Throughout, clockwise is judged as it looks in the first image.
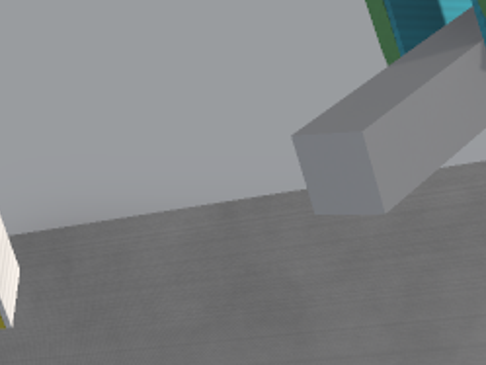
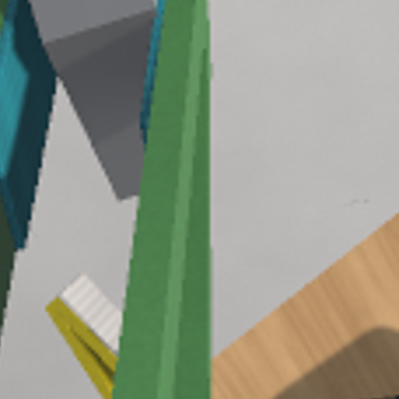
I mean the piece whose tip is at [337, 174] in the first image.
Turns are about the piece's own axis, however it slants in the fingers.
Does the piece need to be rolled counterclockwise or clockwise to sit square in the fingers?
Counterclockwise
